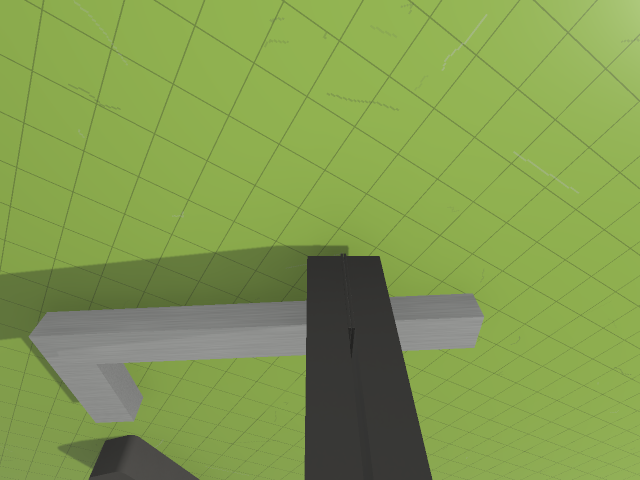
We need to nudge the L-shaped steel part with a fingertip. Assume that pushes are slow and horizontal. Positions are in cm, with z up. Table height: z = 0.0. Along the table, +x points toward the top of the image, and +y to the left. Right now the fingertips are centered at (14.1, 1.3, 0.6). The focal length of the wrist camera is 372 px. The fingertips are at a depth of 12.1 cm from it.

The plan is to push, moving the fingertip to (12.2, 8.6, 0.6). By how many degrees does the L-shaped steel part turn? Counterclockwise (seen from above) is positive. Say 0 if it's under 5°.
0

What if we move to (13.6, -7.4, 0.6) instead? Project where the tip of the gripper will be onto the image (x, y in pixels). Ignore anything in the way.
(599, 286)

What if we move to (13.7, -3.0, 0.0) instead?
(464, 276)

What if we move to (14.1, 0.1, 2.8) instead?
(391, 336)
